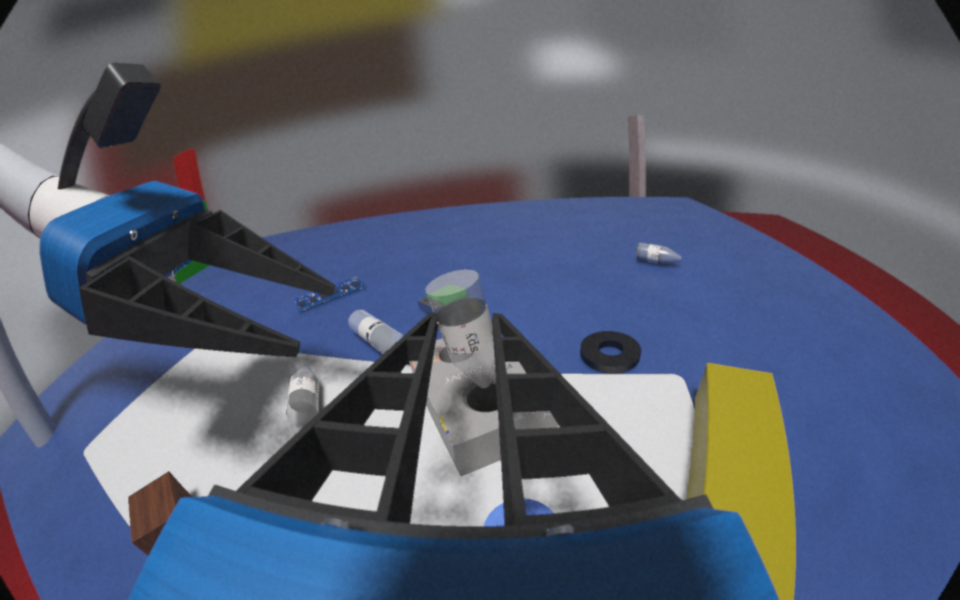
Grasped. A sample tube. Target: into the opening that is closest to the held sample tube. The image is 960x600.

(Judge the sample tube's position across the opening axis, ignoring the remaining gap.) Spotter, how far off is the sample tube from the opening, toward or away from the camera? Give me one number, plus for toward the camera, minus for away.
+10.6 mm
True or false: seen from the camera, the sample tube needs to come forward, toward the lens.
False
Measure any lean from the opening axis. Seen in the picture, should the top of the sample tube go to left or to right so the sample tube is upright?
right
